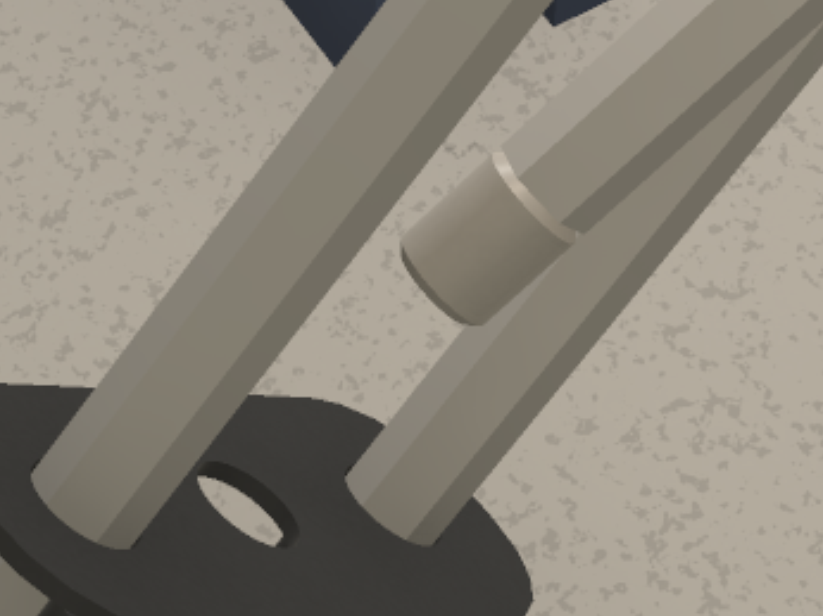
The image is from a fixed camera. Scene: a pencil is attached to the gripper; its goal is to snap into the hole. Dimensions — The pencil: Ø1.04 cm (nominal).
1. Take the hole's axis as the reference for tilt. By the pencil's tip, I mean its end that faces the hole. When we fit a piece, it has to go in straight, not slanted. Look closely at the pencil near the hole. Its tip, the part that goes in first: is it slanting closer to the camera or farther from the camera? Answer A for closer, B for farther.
A

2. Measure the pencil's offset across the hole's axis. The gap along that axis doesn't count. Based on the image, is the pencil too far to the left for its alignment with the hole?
No

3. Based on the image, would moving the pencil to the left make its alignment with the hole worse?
No

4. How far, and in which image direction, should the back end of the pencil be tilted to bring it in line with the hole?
9.5° to the left

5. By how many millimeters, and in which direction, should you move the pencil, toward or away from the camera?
2 mm away from the camera

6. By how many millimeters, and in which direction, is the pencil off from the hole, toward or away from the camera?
2 mm toward the camera
